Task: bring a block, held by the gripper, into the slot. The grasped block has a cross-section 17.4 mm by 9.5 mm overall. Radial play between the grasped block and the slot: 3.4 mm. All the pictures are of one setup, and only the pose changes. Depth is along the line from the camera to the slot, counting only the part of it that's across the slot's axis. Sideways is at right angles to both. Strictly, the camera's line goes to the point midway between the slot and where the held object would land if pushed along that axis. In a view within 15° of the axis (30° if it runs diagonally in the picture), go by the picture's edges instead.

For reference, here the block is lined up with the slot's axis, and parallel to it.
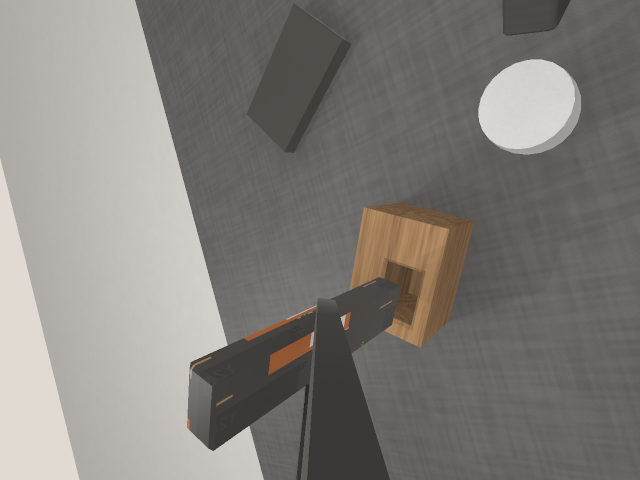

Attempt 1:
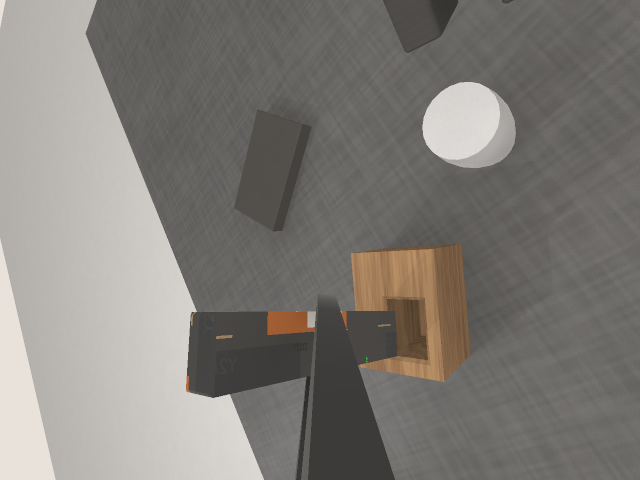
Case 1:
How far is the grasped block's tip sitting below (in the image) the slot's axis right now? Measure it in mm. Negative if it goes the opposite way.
-2
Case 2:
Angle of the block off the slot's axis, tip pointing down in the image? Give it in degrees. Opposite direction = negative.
10
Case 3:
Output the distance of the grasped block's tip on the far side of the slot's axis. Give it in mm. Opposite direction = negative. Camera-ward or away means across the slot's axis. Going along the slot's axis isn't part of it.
4
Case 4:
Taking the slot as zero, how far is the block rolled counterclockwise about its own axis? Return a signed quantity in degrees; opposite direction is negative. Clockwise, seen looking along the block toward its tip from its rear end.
3
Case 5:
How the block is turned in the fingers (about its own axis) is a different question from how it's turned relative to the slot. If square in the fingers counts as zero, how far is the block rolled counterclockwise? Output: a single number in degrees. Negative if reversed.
23
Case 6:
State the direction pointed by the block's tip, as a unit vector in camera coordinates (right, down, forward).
[0.61, 0.15, 0.78]
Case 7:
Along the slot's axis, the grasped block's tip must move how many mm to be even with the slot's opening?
7 mm

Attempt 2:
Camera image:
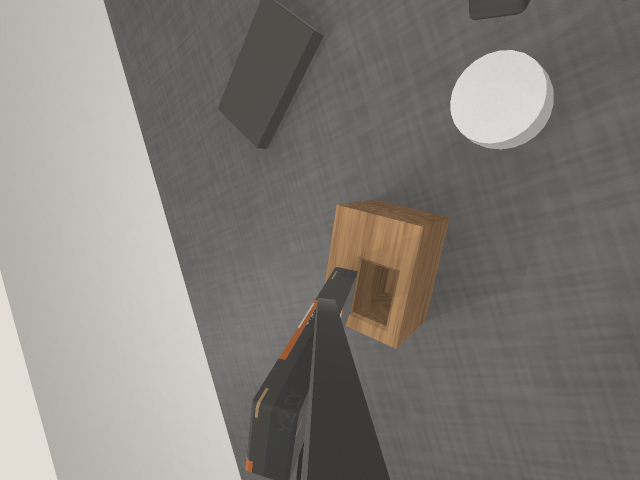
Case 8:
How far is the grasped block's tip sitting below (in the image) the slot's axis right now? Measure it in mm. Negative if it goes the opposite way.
-8
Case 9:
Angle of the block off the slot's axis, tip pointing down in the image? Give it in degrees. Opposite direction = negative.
-15
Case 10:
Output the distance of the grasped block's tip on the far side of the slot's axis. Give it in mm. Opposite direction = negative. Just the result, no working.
9
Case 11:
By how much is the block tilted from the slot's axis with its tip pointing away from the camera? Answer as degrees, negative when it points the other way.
16
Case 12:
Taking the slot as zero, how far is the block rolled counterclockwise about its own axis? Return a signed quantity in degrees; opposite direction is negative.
0
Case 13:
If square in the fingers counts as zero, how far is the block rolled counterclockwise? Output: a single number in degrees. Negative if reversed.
0
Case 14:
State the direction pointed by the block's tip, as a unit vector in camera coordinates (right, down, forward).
[0.23, -0.23, 0.94]
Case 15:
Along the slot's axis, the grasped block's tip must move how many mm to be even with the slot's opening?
3 mm

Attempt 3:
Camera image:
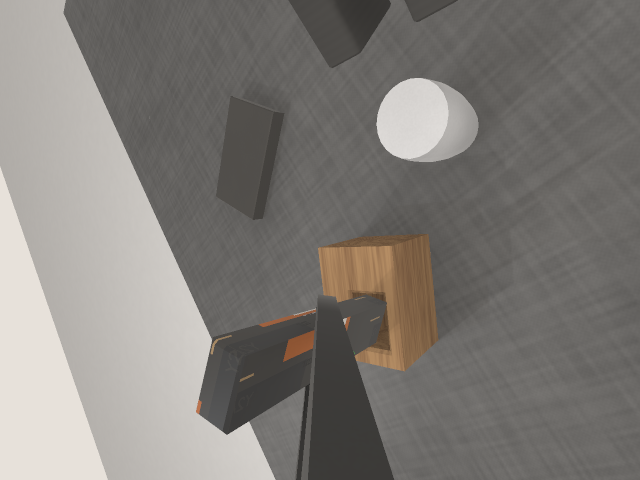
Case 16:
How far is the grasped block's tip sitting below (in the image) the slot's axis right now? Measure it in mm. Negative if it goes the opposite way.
-1
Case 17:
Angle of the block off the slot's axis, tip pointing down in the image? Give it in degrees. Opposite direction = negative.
3
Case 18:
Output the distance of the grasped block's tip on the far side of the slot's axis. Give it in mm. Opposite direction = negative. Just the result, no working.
-4
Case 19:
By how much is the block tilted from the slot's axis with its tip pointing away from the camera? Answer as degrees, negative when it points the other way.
14
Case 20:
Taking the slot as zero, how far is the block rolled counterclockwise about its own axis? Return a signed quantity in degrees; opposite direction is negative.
-18
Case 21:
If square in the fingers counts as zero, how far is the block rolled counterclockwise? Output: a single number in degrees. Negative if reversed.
-1
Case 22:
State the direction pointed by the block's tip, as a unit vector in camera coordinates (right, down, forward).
[0.49, 0.03, 0.87]
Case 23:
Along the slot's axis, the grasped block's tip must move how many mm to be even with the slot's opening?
3 mm

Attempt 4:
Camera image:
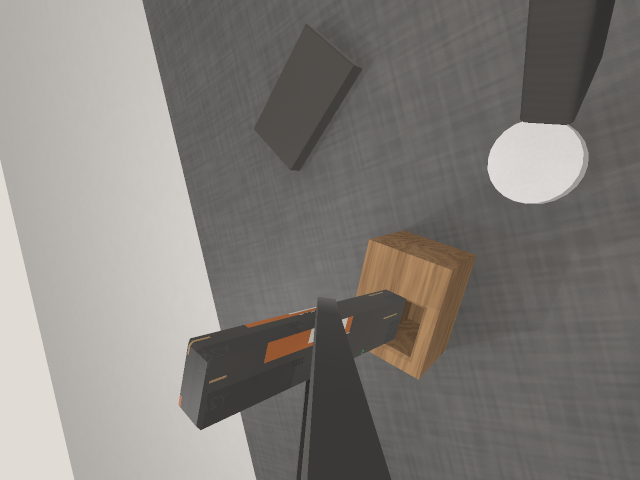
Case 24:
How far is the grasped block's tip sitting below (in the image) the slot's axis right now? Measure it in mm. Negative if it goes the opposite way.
-6
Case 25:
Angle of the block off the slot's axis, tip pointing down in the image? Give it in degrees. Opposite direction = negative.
7
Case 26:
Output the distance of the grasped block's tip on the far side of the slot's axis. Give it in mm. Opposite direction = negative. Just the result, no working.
-9
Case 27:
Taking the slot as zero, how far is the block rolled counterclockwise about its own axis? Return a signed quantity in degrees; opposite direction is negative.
1
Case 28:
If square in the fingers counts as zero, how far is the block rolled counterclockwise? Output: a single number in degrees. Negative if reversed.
-2
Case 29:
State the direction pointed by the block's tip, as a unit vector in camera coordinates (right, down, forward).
[0.65, -0.02, 0.76]
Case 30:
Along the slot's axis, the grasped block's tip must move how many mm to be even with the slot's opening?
13 mm

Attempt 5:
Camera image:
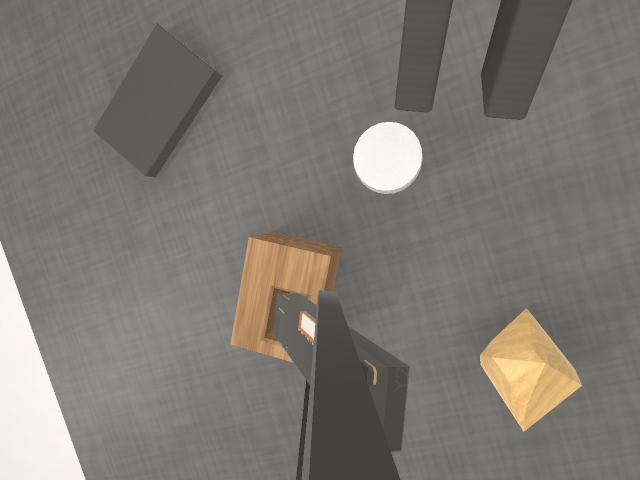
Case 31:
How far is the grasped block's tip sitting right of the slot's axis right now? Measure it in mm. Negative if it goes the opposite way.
3
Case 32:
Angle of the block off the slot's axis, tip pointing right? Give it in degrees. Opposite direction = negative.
-30
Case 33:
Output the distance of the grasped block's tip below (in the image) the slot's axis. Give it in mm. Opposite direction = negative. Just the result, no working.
-5
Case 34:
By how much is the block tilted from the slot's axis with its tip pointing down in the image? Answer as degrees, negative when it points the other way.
4
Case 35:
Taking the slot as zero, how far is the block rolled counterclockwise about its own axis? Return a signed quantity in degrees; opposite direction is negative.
6
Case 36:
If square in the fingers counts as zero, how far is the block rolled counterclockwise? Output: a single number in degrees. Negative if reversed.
-2
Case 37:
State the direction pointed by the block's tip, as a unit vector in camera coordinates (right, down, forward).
[-0.32, -0.03, 0.95]
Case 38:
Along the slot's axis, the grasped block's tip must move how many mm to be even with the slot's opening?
8 mm

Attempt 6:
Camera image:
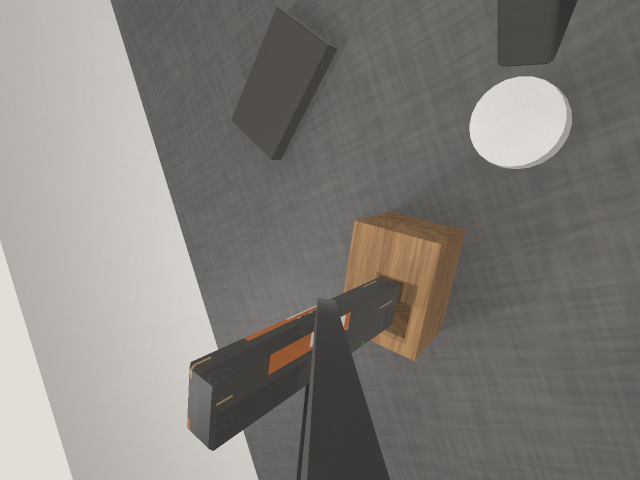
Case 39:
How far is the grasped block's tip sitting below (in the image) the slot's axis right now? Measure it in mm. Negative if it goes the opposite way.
-3
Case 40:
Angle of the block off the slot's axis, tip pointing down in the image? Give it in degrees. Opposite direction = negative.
3
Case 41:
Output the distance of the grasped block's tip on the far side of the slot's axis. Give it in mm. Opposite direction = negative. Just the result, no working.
-5
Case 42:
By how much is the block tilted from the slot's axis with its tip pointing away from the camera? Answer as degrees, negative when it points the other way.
0
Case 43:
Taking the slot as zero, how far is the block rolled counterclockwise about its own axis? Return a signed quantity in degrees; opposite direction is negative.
0
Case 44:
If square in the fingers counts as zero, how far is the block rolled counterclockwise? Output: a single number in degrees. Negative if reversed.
0
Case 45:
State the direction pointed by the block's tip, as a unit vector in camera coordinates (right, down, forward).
[0.61, -0.14, 0.78]
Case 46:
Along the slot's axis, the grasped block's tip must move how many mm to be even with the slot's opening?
7 mm
